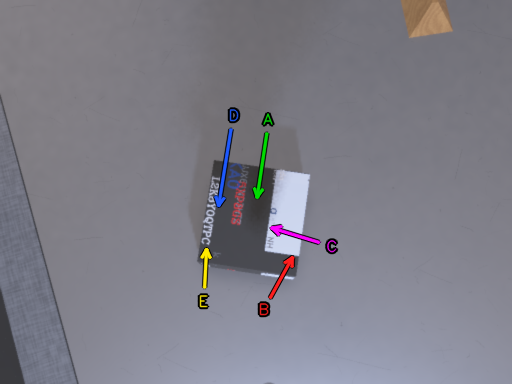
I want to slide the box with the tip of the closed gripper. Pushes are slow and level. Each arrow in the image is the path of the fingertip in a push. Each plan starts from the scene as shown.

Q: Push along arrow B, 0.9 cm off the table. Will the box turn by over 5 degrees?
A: Yes.

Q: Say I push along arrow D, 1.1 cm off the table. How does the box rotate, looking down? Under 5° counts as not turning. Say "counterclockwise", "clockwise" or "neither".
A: counterclockwise

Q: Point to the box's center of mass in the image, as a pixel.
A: (254, 221)
